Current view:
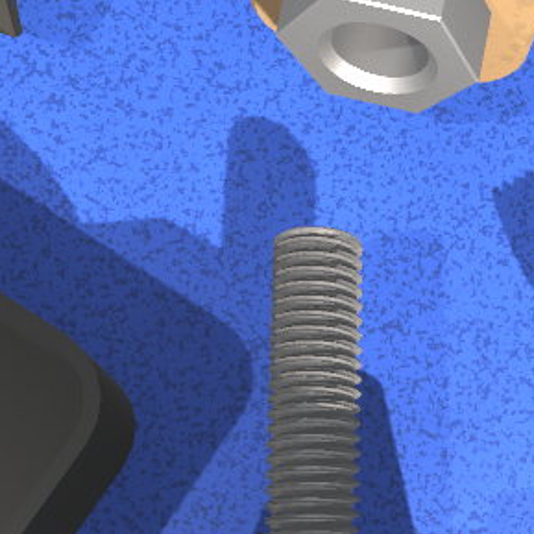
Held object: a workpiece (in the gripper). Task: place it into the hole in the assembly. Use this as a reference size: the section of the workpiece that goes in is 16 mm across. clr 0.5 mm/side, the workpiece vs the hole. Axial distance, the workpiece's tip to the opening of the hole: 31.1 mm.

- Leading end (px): (318,242)
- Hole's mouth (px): (377,60)
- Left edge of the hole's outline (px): (329,47)
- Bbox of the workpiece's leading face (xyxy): [276, 226, 359, 258]
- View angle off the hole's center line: 60°
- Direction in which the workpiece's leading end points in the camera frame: [0.00, -0.98, 0.20]
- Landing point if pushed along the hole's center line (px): (351,81)
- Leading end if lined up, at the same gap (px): (343,229)
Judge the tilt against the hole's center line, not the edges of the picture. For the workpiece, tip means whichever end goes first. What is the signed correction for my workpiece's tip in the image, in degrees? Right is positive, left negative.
10°
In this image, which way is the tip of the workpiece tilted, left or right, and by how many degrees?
Left, 10 degrees
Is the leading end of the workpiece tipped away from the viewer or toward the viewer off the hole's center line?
Away
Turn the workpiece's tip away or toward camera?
toward
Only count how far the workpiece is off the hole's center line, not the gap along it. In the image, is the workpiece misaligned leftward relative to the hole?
Yes
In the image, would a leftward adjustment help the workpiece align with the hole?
No
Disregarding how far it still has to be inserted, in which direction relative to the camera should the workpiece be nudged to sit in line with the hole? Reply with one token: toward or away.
toward
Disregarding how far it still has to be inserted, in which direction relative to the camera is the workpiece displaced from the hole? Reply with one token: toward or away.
away
